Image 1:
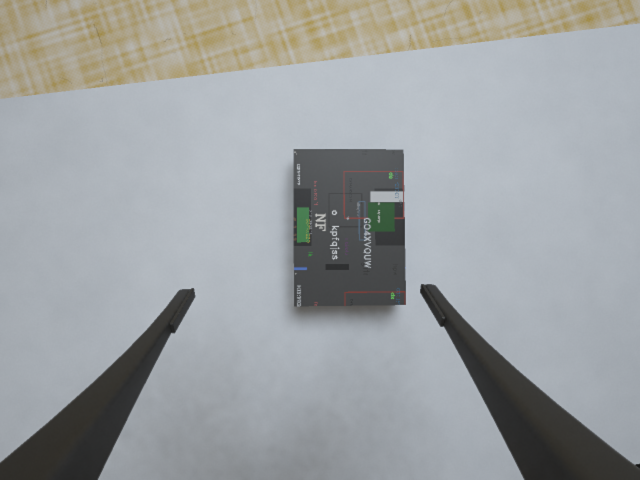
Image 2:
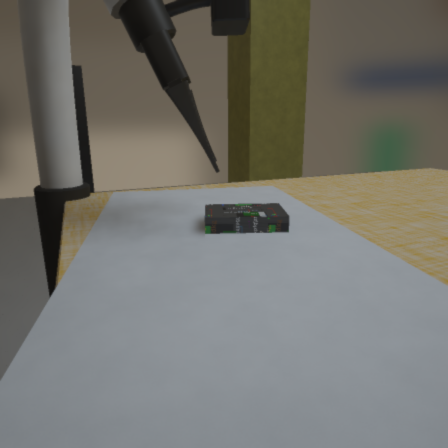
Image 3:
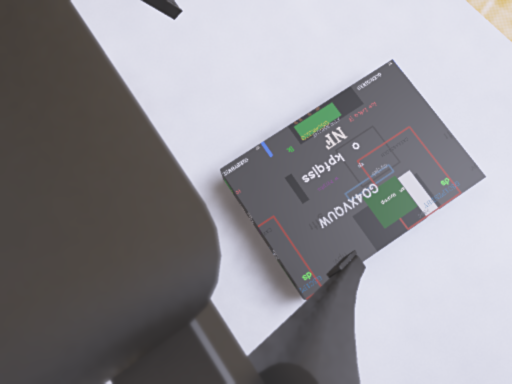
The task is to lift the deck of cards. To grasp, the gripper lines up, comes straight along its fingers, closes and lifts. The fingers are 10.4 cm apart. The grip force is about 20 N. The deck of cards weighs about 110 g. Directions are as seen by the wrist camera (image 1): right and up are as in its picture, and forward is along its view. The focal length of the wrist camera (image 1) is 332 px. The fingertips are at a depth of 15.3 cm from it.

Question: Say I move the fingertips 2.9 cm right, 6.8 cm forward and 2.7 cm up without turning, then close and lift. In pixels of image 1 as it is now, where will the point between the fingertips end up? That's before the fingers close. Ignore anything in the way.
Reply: (356, 234)

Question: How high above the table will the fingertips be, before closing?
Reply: 0.5 cm

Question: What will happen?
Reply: It's held firmly, and lifts cleanly.
